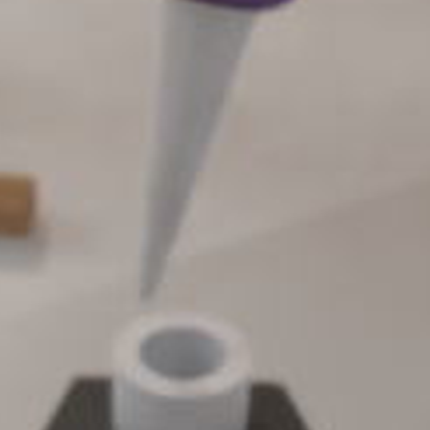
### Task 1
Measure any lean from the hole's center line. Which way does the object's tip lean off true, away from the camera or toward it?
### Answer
Toward
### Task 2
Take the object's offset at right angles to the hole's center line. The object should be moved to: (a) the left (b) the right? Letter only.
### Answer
b
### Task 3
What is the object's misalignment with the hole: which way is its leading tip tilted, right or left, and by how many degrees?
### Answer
Left, 9.6 degrees
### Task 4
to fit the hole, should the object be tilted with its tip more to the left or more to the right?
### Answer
right
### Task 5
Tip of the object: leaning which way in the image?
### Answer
Left
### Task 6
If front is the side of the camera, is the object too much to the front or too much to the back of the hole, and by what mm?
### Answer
Too much to the back, 2 mm.
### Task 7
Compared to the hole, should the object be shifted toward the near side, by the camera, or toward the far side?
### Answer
Toward the near side, 2 mm.
